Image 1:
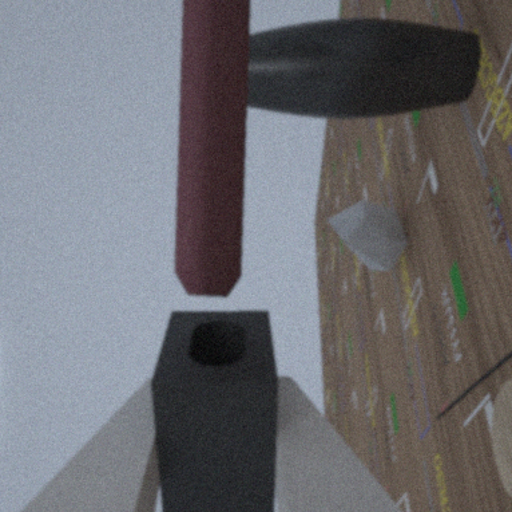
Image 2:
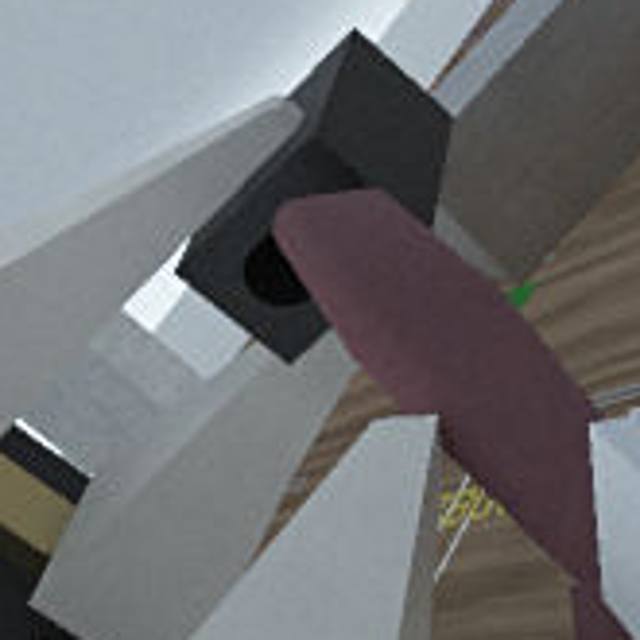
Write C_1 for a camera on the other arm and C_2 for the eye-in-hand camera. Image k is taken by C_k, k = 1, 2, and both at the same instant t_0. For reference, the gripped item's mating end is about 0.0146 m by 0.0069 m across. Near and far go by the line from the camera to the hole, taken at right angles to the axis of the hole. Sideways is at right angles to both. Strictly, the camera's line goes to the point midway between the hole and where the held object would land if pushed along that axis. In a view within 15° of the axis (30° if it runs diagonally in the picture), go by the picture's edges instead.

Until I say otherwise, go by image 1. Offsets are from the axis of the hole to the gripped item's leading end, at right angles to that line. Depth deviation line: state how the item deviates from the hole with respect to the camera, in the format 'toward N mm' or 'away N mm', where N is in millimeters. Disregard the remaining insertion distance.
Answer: away 9 mm
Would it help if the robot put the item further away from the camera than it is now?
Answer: No
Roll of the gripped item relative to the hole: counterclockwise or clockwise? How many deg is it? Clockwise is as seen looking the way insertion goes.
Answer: 42° clockwise
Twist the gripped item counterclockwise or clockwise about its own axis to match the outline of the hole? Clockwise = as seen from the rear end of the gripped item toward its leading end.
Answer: Counterclockwise
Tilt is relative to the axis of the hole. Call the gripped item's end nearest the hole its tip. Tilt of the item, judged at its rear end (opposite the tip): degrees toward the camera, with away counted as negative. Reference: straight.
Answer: -24°
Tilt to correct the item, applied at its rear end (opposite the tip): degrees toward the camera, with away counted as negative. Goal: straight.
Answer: 24°
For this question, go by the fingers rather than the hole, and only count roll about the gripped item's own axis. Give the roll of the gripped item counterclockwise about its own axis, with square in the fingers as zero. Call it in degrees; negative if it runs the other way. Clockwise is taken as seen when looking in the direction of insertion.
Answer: 2
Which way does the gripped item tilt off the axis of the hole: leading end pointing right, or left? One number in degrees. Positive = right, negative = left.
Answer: -4
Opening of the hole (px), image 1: (217, 341)
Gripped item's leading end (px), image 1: (208, 296)
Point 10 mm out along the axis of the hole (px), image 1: (216, 287)
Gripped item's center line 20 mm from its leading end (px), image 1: (211, 187)
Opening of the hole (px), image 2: (300, 255)
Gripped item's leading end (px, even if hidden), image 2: (331, 216)
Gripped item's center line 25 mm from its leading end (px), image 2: (370, 260)
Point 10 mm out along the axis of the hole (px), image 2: (287, 294)
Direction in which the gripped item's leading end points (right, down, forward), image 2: [-0.30, -0.22, 0.93]
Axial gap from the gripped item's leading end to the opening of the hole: 0.5 cm
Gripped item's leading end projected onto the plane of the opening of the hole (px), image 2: (336, 198)
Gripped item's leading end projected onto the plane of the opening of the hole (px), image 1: (209, 320)
